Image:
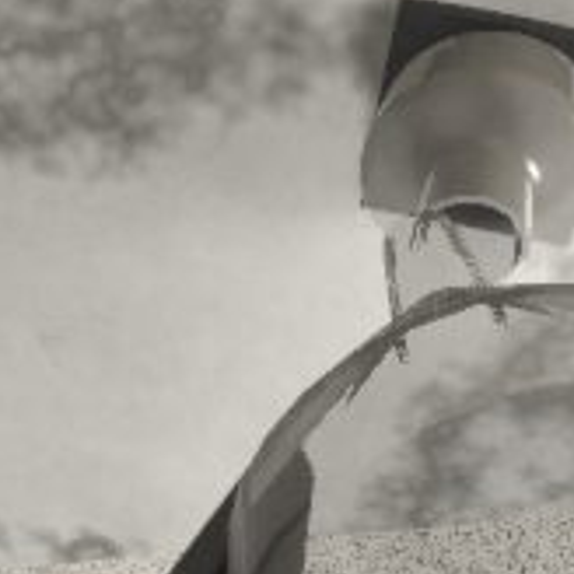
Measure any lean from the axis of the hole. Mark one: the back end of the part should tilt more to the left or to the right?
left
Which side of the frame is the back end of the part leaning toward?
Right
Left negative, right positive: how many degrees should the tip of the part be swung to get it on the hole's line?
16°
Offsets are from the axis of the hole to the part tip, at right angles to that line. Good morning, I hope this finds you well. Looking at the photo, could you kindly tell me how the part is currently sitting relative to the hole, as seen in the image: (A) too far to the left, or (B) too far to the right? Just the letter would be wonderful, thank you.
A
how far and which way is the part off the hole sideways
8 mm left
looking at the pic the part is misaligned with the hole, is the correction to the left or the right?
to the right
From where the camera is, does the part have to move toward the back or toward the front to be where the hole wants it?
back
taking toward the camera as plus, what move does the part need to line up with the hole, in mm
-11 mm
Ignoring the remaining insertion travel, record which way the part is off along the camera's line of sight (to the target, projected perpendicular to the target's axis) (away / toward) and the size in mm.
Toward, 11 mm
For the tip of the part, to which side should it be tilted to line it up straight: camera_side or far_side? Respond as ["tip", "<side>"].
["tip", "camera_side"]
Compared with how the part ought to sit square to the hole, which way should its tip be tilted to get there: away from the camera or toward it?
Toward it
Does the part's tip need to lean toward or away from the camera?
It needs to lean toward the camera.
